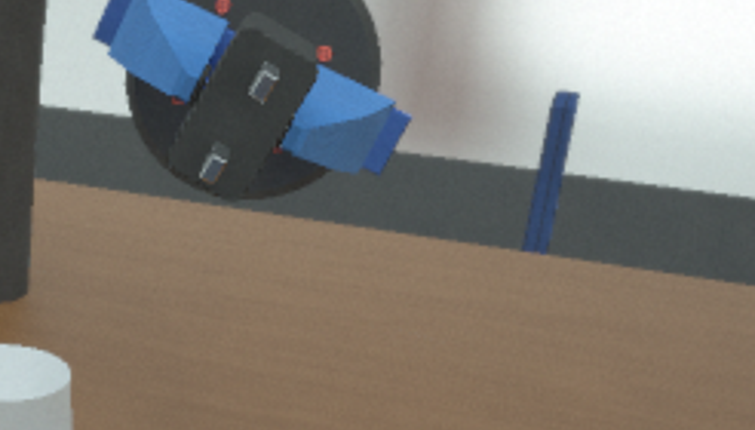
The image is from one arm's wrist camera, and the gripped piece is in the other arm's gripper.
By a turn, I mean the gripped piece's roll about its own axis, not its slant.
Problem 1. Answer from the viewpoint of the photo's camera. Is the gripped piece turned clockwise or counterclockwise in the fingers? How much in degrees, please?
clockwise, 4.9 deg
